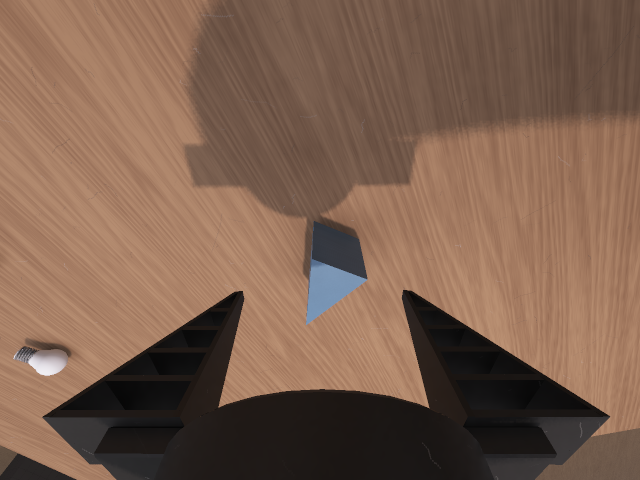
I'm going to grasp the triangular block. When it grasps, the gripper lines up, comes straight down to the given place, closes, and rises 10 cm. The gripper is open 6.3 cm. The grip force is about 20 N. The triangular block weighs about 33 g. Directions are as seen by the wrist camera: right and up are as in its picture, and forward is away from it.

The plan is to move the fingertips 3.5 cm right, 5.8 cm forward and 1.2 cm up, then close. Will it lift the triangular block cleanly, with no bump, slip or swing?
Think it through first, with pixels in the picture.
Open fingertips: (327, 256) and (432, 255)
Their height above the table: 2.7 cm
Way in: a finger hits the triangular block at (322, 270).
Answer: No.
